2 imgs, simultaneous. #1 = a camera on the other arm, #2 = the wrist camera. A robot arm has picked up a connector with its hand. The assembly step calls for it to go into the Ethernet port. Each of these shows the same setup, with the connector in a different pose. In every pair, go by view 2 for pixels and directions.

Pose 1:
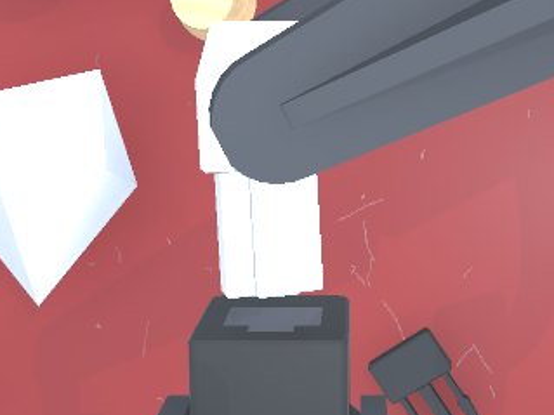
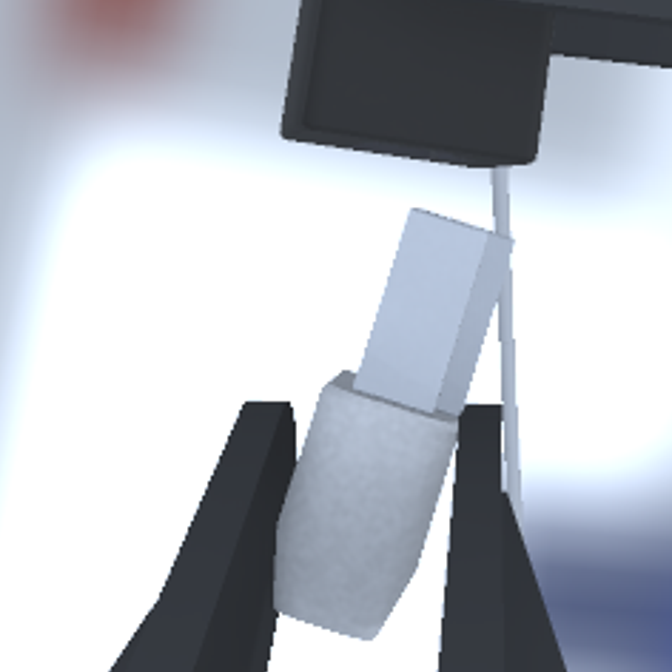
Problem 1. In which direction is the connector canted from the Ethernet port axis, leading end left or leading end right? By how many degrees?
right, 10°
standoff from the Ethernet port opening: 5.0 mm

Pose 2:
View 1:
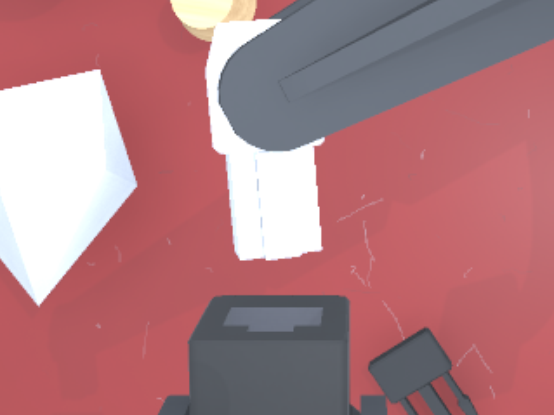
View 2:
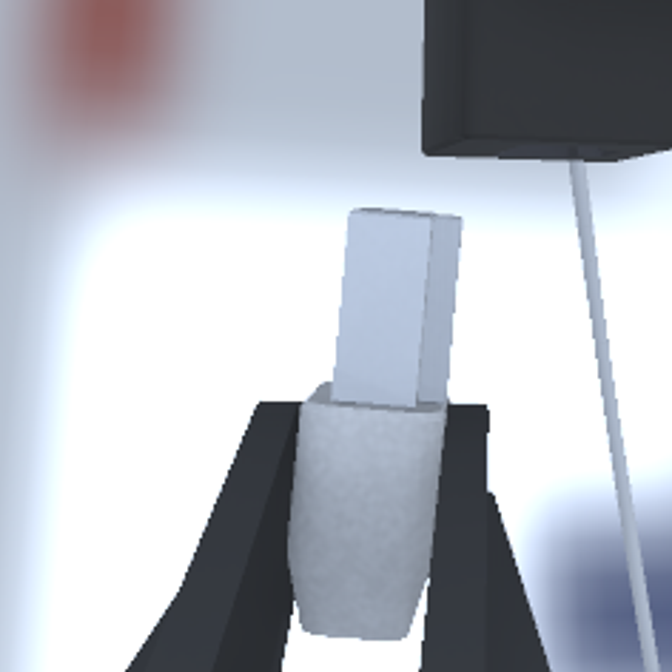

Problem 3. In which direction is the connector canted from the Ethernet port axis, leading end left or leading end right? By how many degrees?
right, 4°
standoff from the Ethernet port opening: 5.3 mm

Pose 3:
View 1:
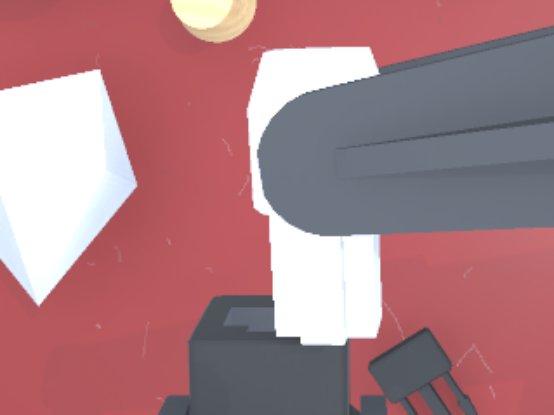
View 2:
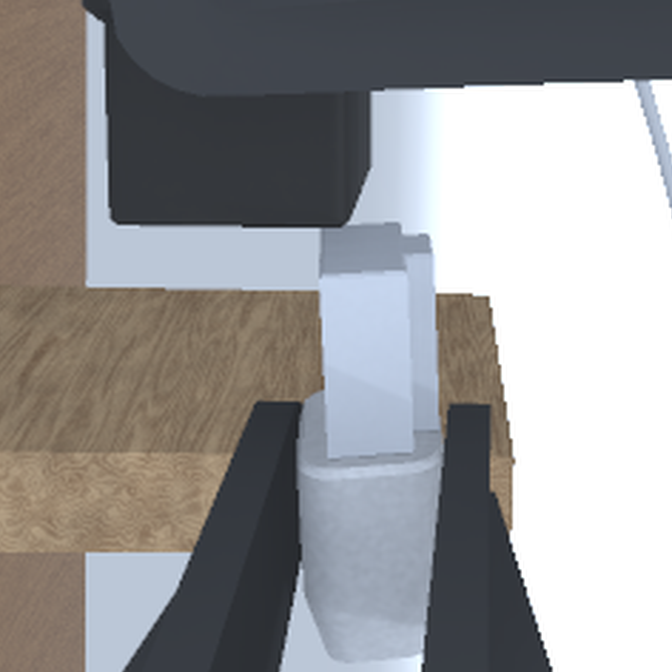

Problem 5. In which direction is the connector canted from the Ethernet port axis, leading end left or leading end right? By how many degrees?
left, 2°
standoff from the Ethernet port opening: 2.0 mm
